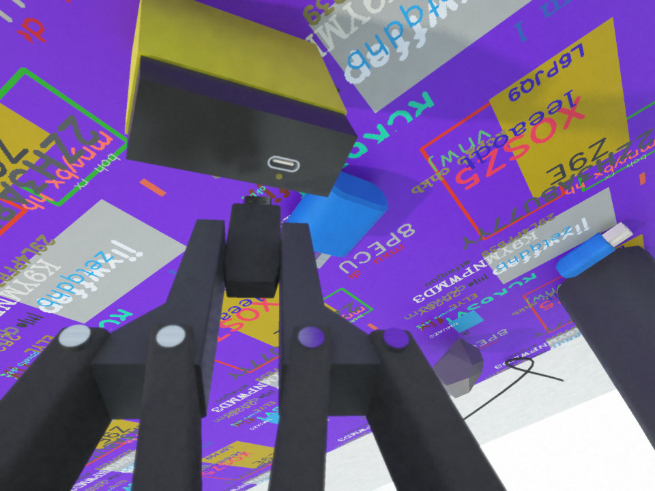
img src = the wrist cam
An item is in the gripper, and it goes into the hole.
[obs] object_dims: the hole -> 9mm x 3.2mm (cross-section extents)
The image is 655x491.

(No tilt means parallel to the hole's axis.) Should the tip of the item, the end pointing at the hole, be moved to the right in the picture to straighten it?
No

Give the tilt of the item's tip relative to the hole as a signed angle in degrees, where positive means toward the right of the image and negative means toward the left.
+10°

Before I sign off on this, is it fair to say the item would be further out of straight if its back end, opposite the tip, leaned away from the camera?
No

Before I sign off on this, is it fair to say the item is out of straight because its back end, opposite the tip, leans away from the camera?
No

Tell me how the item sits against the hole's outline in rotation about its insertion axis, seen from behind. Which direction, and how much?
Counterclockwise, 17 degrees

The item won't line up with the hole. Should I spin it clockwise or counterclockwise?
Spin it 17° clockwise.

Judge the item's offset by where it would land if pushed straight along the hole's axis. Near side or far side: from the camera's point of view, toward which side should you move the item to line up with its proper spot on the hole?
Near side

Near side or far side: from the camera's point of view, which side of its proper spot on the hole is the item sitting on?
Far side

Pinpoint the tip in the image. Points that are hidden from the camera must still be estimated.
(257, 199)

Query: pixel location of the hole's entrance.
(283, 164)

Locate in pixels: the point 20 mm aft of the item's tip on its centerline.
(254, 242)

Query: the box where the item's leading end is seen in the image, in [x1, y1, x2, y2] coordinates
[243, 195, 271, 203]

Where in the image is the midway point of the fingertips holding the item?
(253, 248)

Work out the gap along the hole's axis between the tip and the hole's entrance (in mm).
7.6

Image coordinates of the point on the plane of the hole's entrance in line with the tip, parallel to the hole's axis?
(253, 183)

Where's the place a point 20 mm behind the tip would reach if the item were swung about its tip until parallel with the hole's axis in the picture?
(269, 245)
